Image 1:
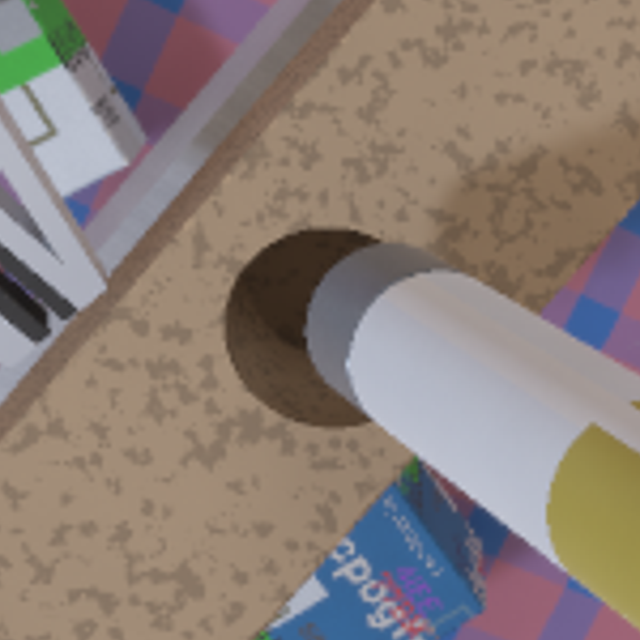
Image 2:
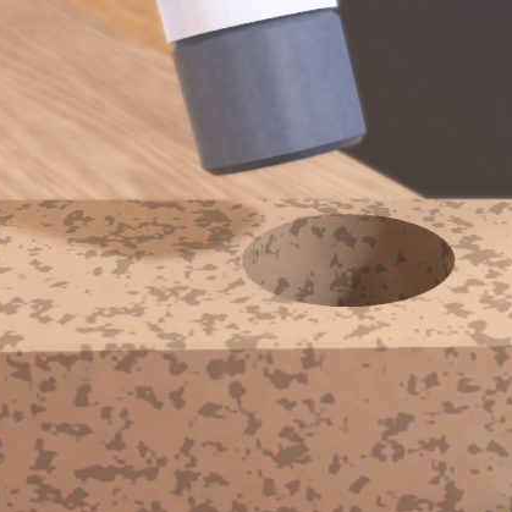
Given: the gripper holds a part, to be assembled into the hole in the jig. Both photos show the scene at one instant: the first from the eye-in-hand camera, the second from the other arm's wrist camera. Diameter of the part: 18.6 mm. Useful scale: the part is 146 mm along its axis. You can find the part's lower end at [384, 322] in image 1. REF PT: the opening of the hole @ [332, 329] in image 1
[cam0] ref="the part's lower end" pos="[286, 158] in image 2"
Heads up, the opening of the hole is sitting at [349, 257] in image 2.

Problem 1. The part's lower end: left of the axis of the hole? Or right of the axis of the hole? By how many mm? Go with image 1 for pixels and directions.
right, 6.3 mm

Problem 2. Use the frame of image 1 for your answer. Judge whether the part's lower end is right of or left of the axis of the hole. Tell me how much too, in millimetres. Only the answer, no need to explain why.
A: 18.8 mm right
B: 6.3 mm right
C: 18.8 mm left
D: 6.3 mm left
B

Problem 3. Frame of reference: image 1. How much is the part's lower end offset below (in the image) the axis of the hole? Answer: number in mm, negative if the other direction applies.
-3.4

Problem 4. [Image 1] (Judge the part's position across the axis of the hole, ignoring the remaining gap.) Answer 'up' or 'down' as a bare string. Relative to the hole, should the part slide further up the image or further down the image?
down
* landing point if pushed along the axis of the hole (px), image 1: [386, 298]

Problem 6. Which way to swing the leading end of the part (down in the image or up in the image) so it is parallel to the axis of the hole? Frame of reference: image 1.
down

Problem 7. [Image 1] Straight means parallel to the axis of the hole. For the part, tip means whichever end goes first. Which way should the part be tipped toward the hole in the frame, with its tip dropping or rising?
dropping

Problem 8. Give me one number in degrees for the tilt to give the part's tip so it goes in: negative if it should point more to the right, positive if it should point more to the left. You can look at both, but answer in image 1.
-21°
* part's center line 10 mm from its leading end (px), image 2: [263, 67]
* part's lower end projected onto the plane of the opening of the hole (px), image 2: [289, 248]
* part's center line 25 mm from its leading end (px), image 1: [473, 382]
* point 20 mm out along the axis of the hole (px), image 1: [325, 377]
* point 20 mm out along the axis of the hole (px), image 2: [347, 87]

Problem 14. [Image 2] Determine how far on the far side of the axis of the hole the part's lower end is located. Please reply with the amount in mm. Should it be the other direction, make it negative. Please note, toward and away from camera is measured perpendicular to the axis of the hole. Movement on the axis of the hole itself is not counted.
2.5

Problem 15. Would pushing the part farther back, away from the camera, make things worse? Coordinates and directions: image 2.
Yes
